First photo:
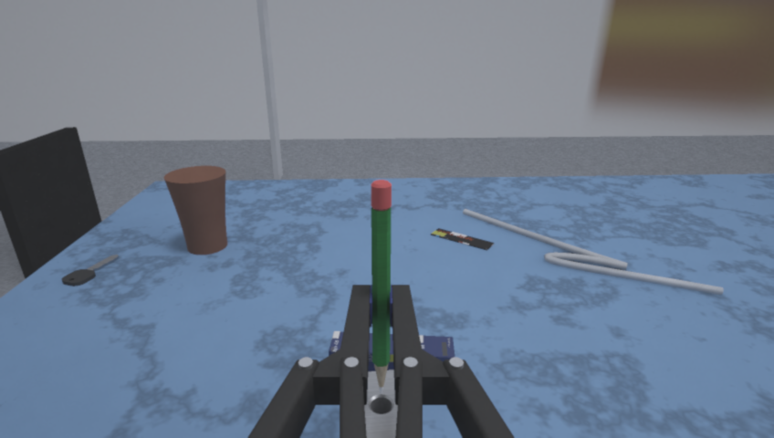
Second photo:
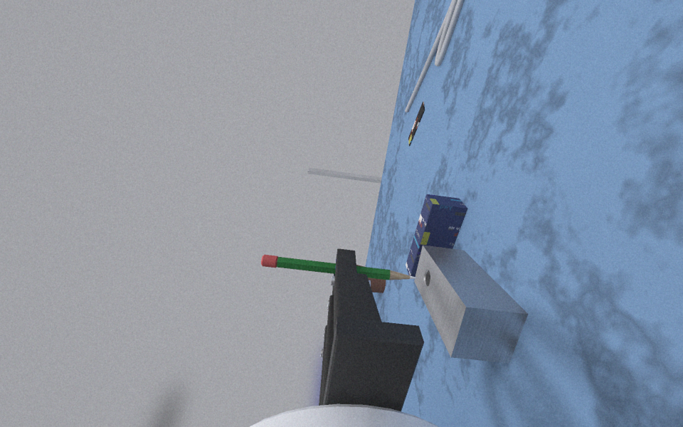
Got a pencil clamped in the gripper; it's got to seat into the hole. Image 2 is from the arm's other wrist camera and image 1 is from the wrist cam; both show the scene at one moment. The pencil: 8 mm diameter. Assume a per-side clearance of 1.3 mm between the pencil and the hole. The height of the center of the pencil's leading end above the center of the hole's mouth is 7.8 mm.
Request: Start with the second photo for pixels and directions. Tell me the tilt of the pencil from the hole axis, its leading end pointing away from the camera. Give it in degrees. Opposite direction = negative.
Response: 0
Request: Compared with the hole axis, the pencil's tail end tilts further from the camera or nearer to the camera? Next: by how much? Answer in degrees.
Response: 0°
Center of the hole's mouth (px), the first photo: (381, 404)
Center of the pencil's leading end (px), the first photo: (381, 393)
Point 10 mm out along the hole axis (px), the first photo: (381, 388)
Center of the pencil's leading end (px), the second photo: (416, 278)
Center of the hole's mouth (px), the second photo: (426, 278)
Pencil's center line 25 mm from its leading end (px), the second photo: (380, 273)
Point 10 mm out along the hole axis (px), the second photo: (412, 276)
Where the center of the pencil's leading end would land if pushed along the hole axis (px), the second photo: (427, 279)
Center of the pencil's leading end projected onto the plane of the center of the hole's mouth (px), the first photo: (381, 405)
